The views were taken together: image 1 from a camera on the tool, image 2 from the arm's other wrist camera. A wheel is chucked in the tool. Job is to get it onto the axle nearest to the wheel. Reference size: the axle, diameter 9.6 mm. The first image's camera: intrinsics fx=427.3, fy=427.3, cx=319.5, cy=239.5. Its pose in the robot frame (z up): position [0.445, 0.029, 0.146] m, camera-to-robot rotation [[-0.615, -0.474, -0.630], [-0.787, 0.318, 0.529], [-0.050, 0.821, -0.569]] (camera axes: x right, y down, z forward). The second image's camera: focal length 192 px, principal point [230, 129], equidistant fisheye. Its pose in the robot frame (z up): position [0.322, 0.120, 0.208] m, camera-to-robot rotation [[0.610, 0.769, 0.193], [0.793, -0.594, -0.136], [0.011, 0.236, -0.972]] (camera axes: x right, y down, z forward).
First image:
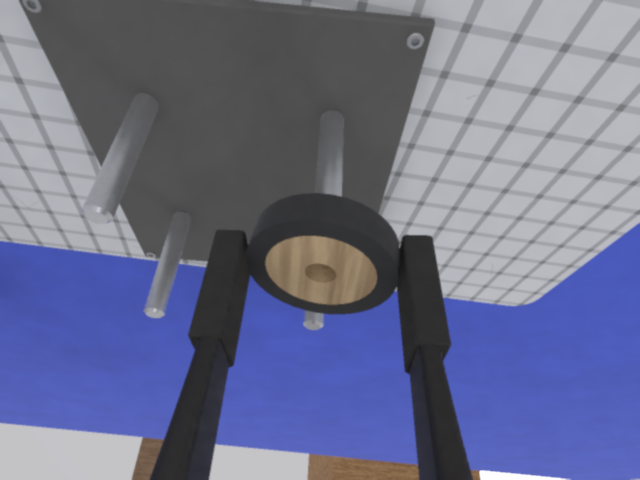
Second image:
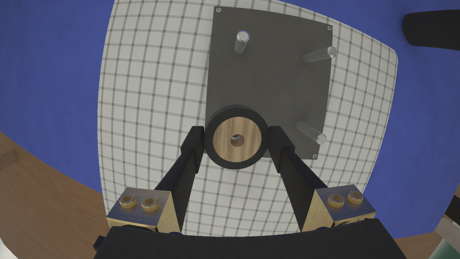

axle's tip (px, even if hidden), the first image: [326, 236]
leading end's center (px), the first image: [325, 245]
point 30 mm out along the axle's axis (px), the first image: [321, 320]
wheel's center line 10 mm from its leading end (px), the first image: [321, 269]
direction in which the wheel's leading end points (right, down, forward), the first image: [0.16, -0.75, 0.64]
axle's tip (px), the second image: [235, 133]
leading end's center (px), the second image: [235, 134]
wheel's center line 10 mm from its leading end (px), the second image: [237, 139]
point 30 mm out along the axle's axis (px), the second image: [236, 145]
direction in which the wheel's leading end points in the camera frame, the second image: [-0.12, -0.33, 0.94]
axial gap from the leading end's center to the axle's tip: 3.5 mm
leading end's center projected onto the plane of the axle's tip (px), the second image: [235, 133]
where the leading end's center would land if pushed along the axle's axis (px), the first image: [326, 236]
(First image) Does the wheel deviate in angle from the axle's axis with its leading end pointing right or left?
right
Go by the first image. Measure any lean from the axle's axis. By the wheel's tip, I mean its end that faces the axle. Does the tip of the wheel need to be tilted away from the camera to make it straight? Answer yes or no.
no
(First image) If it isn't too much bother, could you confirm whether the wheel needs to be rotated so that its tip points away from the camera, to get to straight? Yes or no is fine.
No
